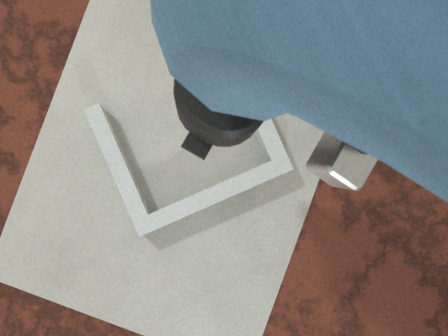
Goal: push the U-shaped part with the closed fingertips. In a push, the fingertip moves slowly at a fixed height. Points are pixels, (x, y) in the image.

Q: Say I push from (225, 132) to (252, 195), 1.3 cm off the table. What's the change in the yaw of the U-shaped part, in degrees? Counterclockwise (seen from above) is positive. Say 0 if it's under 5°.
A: -11
